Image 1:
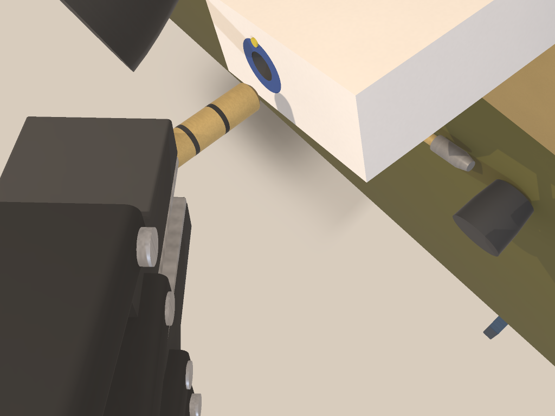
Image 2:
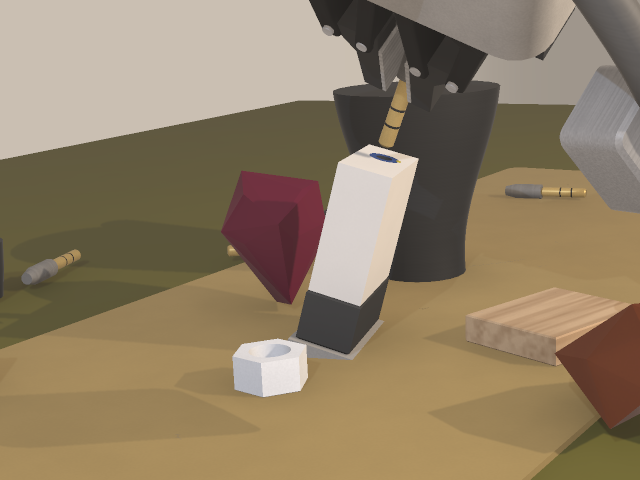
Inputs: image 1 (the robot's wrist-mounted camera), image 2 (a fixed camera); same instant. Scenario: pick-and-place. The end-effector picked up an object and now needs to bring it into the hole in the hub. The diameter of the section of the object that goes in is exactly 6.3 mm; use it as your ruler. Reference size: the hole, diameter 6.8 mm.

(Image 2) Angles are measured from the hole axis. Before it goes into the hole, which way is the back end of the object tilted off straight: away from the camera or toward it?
The back end is tilted 11° toward the camera.
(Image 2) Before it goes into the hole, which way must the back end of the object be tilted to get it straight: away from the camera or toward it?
The back end must be tilted 11° away from the camera.
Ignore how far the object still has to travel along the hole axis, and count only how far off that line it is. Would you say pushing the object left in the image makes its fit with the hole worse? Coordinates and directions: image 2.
Yes
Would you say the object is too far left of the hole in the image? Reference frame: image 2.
Yes
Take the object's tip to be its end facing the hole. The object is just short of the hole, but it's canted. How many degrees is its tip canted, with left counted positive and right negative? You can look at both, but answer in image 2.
+5°
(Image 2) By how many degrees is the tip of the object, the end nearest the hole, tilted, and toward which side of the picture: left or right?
5° to the left
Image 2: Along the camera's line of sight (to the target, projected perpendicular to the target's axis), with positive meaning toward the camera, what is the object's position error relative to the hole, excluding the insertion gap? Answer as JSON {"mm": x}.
{"mm": 5.7}
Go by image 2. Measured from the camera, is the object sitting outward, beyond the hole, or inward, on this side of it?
Inward
